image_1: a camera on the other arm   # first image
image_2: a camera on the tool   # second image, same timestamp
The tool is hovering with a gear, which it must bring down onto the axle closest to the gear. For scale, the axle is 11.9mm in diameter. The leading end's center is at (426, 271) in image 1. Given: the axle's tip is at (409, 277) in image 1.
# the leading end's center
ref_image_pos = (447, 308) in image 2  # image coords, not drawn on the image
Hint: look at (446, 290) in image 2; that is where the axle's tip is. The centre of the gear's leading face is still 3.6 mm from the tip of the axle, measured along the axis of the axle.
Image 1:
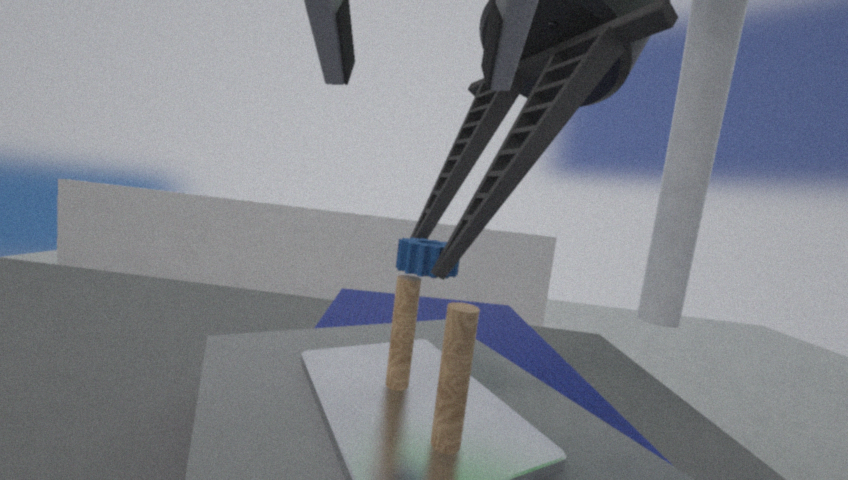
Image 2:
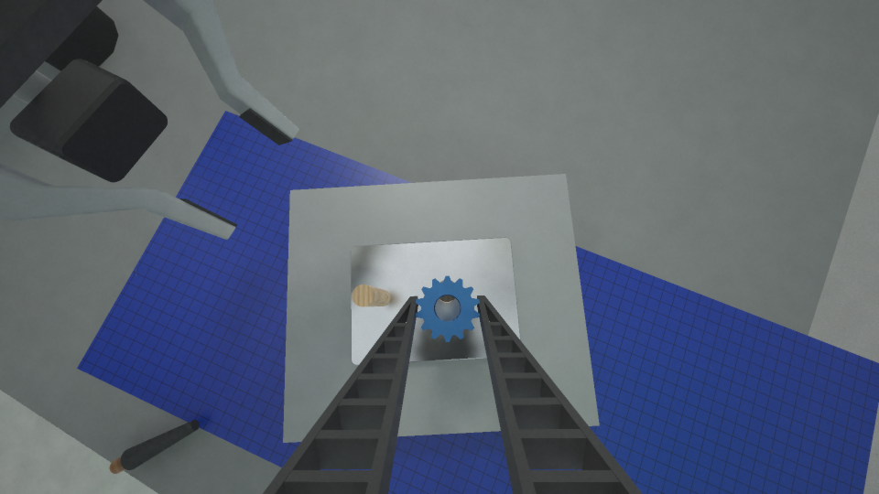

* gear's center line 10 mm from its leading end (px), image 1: (429, 251)
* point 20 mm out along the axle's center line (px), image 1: (413, 237)
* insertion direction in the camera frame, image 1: [-0.11, 0.99, 0.10]
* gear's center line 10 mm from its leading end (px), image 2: (447, 308)
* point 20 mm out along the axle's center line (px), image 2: (447, 288)
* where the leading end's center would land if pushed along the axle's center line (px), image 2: (447, 308)
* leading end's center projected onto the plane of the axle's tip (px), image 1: (425, 277)
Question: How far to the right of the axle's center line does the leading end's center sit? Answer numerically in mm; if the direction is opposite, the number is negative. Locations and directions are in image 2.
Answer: 0.3
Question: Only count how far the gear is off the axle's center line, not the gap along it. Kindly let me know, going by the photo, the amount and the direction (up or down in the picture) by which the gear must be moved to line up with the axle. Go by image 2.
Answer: Up, 9.1 mm
